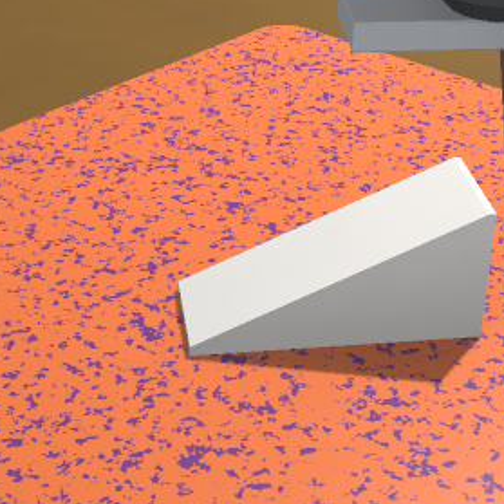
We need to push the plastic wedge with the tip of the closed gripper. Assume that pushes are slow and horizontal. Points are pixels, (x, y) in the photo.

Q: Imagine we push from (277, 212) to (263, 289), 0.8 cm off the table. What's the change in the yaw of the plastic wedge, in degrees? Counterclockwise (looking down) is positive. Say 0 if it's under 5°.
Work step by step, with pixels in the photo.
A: In the photo, it goes mostly down.
The center of mass is at (368, 270). Projected to the push's height, it's at (367, 286).
The push's line passes left of the center of mass.
Pushing down, left of the center of mass, turns it counterclockwise.
Answer: 27
